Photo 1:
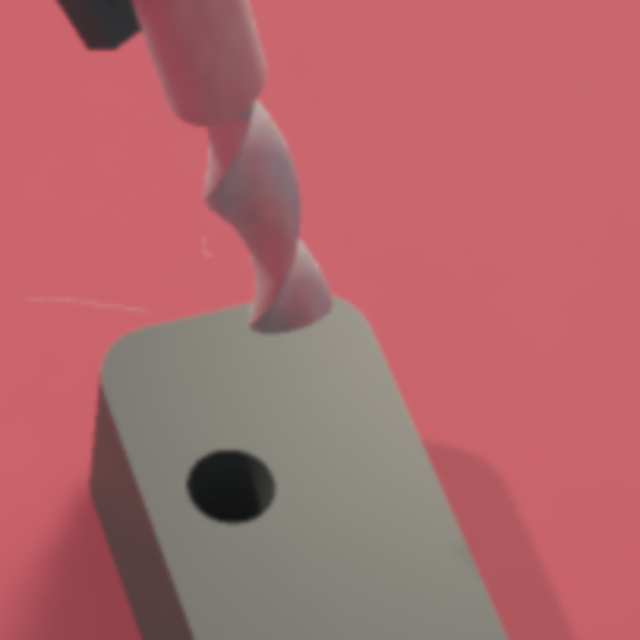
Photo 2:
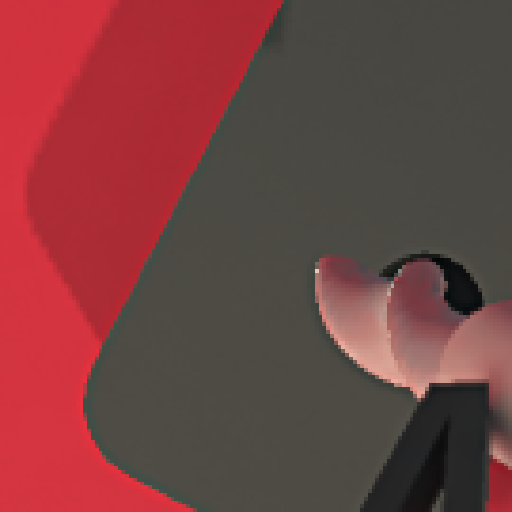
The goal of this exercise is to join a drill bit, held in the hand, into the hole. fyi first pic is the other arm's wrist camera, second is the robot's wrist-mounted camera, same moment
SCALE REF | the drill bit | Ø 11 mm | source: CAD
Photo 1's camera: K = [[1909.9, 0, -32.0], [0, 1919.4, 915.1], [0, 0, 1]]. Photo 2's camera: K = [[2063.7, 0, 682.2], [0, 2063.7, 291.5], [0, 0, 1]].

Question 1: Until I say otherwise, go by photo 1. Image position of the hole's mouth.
[231, 486]

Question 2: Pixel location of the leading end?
[290, 314]

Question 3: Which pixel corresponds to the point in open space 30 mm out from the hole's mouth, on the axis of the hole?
[260, 352]

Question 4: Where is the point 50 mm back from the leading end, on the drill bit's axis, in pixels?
[210, 65]

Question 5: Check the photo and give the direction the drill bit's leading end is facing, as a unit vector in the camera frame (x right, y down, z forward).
[0.32, 0.23, 0.92]

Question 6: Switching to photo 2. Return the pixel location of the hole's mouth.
[424, 312]

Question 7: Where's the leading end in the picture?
[363, 296]

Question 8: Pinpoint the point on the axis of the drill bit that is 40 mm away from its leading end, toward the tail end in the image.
[483, 360]

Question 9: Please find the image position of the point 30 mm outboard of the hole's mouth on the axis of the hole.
[398, 313]

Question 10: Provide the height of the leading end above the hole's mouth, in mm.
37 mm

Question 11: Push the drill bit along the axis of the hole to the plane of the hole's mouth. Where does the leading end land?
[401, 298]

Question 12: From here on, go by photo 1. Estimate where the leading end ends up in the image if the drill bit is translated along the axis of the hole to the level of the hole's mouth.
[251, 482]

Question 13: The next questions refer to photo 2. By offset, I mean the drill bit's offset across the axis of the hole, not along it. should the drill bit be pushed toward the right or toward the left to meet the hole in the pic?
toward the right

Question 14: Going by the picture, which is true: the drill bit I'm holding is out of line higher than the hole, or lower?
higher

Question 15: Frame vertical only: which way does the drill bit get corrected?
Toward the bottom

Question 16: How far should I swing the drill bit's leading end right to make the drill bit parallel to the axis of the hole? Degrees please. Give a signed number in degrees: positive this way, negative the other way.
+19

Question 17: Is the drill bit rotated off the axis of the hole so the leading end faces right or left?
left

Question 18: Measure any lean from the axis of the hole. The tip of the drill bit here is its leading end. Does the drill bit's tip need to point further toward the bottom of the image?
Yes

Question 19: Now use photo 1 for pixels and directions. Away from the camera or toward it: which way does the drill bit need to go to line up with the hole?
toward

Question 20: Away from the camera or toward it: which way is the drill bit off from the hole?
away
